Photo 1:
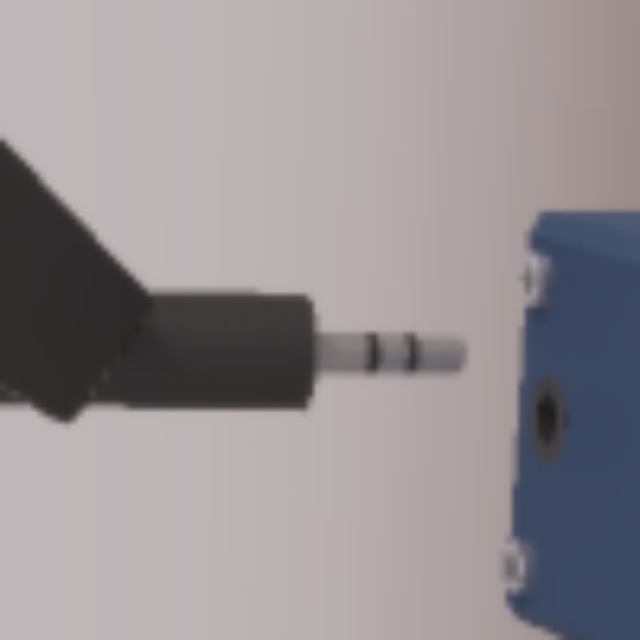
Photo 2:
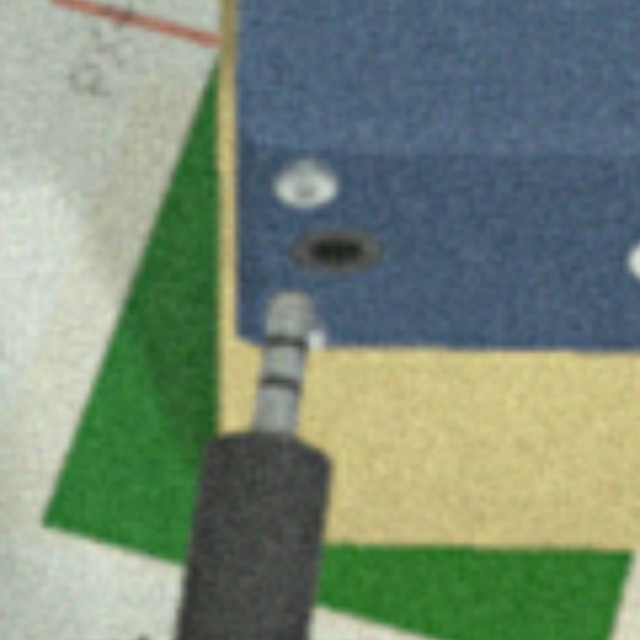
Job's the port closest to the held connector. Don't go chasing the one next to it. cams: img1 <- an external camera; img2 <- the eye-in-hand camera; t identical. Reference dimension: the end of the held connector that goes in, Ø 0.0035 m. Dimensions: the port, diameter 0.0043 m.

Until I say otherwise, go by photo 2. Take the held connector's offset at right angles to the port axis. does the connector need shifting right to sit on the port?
yes

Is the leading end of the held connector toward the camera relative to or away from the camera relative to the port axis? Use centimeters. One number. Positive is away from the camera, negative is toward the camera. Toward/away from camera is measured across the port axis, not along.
-0.51

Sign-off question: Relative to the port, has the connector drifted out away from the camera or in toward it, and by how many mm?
In toward the camera, 5.1 mm

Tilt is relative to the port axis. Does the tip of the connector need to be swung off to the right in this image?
No.
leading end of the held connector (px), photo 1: (461, 355)
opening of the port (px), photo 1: (547, 419)
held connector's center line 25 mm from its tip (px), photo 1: (178, 350)
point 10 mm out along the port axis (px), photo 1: (439, 419)
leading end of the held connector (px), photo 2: (293, 297)
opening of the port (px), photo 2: (335, 251)
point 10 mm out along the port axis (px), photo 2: (335, 362)
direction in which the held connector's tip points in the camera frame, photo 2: [0.14, -0.90, 0.41]
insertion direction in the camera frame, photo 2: [0.02, -0.91, 0.41]
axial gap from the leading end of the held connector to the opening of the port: 0.69 cm
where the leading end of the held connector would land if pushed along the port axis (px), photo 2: (294, 219)
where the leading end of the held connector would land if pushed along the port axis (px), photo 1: (535, 356)
